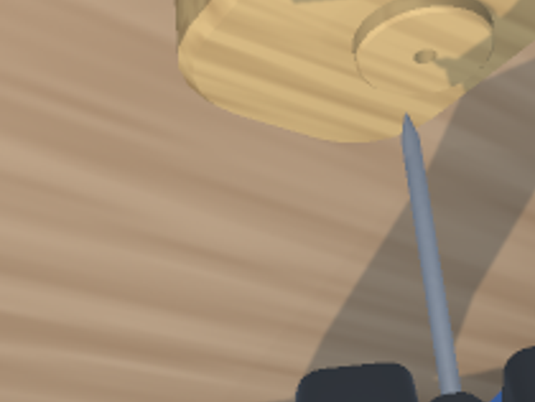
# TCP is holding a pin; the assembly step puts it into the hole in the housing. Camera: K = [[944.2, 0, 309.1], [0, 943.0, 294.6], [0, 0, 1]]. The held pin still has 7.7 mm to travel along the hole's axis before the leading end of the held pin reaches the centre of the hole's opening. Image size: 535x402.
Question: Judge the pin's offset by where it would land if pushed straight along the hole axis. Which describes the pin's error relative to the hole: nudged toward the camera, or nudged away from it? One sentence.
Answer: It's nudged toward the camera.
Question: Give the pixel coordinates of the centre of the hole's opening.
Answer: (425, 56)
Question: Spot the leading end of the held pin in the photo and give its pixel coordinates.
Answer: (406, 113)
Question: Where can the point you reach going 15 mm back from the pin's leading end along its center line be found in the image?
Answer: (427, 248)
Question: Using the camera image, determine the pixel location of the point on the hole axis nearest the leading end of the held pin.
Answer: (436, 118)
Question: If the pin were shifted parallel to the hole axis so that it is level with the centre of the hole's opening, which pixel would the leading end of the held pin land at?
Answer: (395, 51)
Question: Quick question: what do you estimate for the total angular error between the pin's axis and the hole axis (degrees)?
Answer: 0
